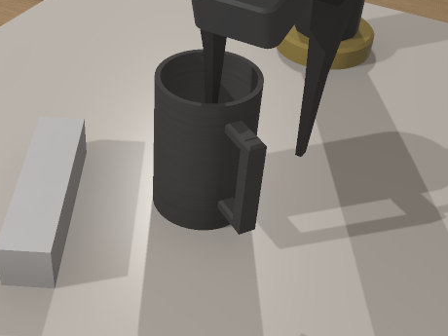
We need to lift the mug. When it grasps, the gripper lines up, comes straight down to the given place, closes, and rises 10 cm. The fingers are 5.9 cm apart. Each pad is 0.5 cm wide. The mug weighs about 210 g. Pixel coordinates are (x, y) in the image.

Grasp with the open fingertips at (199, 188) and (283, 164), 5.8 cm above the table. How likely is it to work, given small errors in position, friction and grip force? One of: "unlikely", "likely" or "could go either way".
likely
